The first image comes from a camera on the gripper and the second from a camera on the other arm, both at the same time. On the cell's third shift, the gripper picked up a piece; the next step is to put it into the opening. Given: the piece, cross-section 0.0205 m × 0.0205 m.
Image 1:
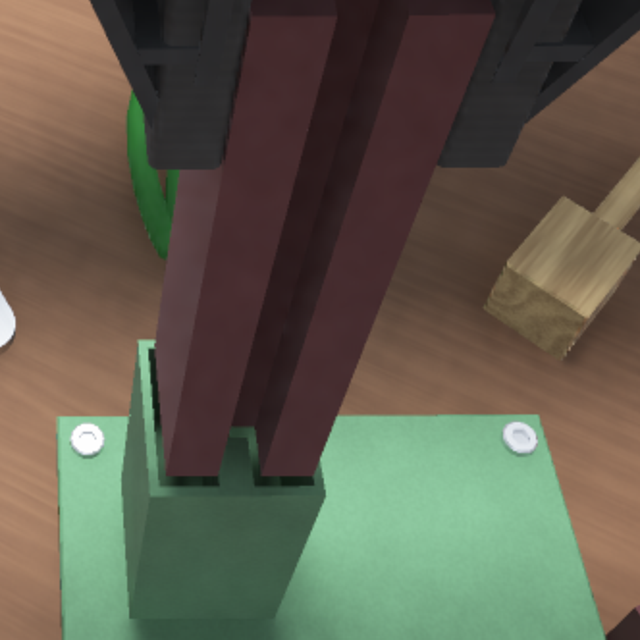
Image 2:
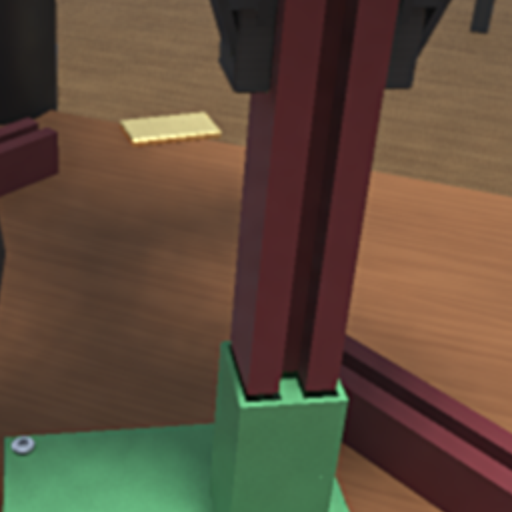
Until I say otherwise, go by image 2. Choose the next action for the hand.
It's lined up and straight, so push it straight in.
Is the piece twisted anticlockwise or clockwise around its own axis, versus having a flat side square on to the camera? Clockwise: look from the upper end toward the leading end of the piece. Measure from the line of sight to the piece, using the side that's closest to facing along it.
anticlockwise
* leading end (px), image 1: (230, 407)
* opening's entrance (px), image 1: (227, 414)
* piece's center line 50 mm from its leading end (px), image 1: (282, 205)
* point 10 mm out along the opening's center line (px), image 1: (236, 381)
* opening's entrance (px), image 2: (281, 369)
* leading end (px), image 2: (281, 363)
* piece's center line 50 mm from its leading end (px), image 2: (304, 170)
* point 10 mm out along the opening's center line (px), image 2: (285, 335)
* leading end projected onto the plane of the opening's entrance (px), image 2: (280, 370)
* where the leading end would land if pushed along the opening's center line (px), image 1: (229, 413)
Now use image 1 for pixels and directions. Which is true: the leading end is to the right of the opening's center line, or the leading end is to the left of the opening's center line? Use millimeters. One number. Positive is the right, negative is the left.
0.2
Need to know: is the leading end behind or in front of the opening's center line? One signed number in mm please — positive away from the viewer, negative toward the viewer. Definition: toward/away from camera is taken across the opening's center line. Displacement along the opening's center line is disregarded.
0.1
